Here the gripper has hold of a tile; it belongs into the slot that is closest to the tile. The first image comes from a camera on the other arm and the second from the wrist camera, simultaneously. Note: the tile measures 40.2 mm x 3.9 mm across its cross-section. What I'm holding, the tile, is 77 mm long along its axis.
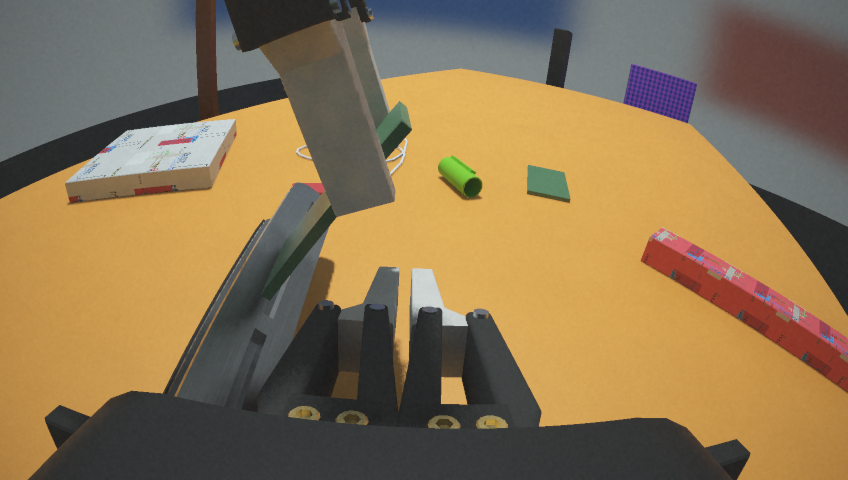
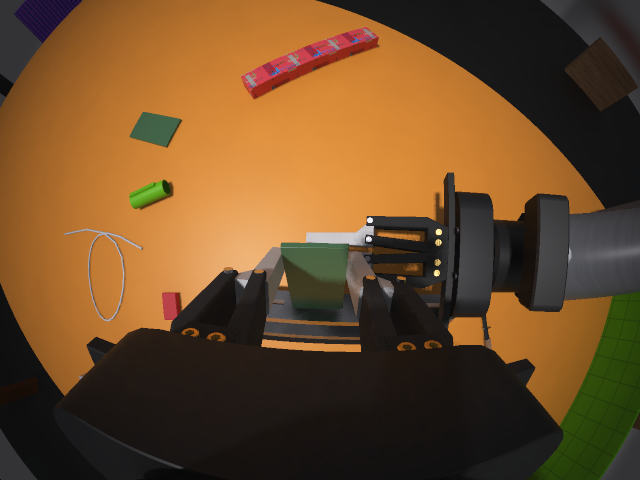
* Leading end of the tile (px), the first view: [277, 268]
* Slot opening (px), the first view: [281, 281]
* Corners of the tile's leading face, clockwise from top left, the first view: [285, 241], [292, 246], [269, 301], [260, 295]
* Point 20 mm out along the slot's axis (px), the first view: [309, 250]
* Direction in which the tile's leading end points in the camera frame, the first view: [-0.66, 0.68, 0.31]
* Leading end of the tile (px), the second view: [317, 306]
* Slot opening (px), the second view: [318, 304]
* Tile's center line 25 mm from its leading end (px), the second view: [316, 291]
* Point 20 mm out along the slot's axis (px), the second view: [319, 291]
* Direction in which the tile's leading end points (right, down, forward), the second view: [-0.01, 0.70, 0.71]
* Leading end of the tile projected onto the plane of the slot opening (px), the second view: [317, 308]
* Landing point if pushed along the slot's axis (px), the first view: [273, 273]

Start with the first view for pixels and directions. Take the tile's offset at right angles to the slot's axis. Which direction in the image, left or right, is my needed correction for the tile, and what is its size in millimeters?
Right, 4.5 mm

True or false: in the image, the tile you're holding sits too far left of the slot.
True

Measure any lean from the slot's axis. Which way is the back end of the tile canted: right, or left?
It's canted left.

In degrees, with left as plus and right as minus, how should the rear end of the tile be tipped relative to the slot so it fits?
-3°

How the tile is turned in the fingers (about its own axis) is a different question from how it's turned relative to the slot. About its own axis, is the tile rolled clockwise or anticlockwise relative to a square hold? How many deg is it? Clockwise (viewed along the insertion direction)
0°

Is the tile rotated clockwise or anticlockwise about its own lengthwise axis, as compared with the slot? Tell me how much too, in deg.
0°
